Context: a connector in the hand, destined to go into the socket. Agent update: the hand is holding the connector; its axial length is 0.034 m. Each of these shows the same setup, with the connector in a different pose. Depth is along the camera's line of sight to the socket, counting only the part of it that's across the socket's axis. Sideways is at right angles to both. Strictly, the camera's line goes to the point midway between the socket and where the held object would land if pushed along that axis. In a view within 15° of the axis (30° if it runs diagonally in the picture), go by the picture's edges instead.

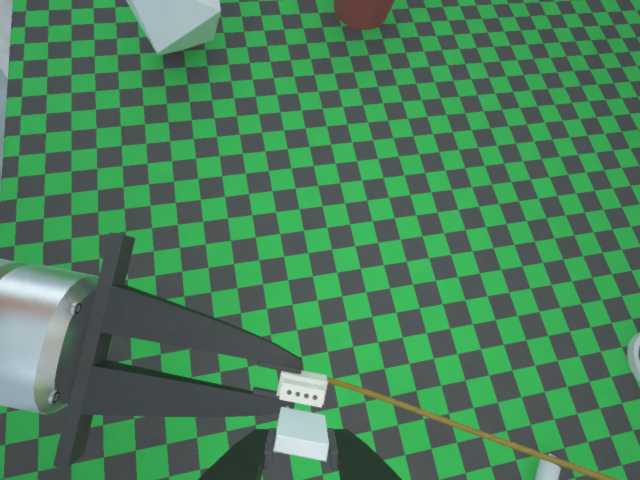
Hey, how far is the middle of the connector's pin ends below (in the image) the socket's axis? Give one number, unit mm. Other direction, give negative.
0
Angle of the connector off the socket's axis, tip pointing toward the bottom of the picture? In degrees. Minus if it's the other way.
0
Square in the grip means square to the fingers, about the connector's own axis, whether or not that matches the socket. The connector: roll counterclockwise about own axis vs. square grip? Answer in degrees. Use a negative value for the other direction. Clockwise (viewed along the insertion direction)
-11
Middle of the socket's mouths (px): [302, 395]
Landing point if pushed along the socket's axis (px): [301, 395]

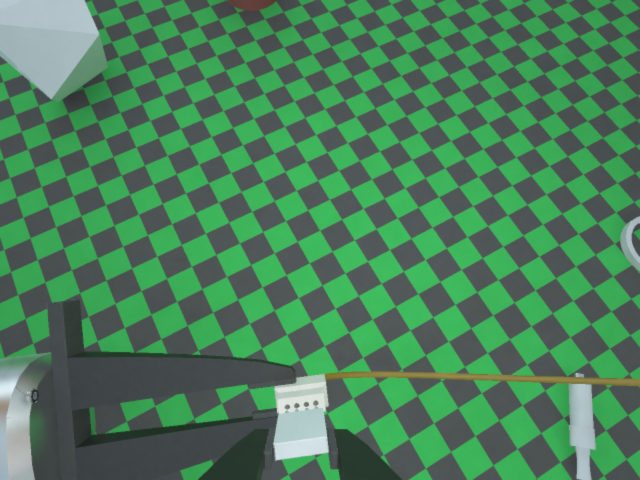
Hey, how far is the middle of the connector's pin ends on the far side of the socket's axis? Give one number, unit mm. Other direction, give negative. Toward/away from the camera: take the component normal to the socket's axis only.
0
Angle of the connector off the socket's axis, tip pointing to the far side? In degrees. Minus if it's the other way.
0
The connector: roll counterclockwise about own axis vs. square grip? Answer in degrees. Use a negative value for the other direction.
8
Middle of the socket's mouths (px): [301, 405]
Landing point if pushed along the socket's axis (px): [301, 405]

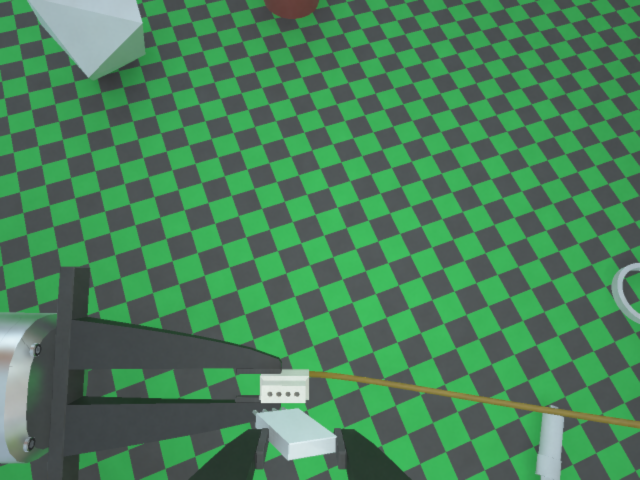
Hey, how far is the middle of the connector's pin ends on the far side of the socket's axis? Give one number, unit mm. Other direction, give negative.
2
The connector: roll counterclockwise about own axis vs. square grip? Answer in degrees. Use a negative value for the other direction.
-2
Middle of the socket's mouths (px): [283, 394]
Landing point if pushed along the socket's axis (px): [272, 396]

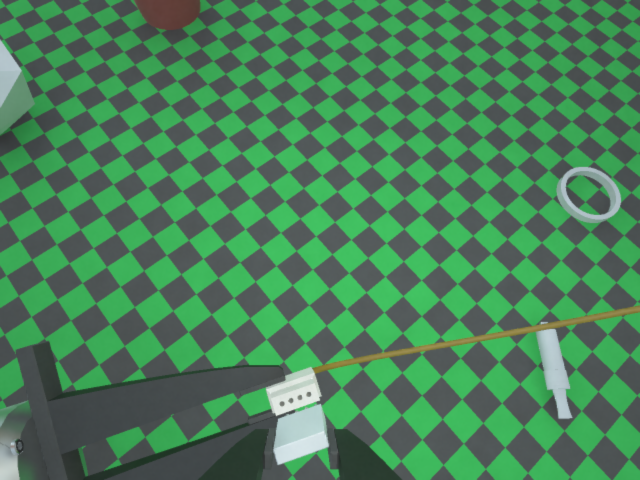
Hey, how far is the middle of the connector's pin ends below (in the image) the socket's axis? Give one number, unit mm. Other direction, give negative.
2
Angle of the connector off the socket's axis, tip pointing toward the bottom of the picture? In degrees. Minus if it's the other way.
-1
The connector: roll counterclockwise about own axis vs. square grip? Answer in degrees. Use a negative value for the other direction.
19
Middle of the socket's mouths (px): [295, 399]
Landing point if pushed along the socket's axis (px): [299, 403]

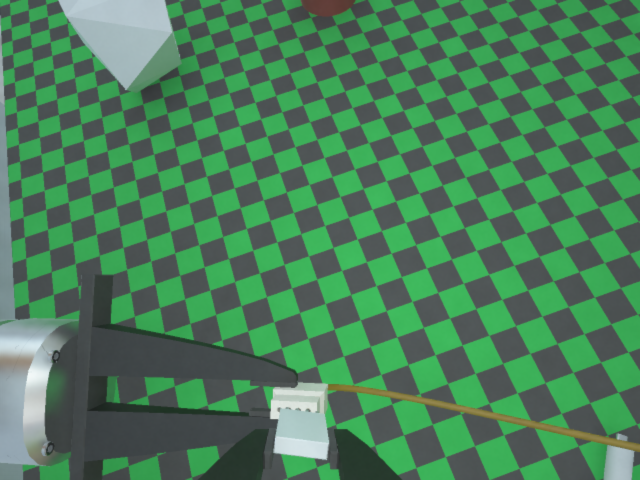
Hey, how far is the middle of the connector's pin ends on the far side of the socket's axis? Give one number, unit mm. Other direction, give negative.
-3
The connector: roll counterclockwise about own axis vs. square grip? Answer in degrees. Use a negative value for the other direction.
-7
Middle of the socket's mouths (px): [293, 410]
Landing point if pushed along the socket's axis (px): [303, 406]
